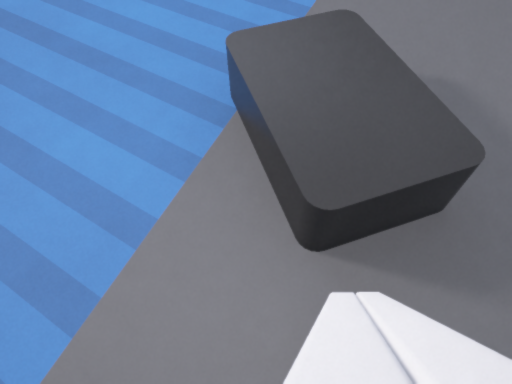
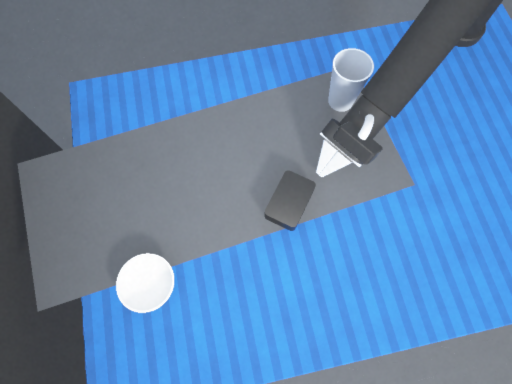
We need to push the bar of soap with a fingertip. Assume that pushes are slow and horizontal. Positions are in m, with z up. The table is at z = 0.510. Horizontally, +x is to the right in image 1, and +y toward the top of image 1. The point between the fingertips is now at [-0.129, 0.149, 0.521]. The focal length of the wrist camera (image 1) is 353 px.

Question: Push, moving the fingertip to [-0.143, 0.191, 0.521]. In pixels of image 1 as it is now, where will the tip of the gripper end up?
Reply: [292, 186]

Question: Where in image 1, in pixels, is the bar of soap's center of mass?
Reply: [331, 115]

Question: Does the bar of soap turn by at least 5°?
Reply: Yes.
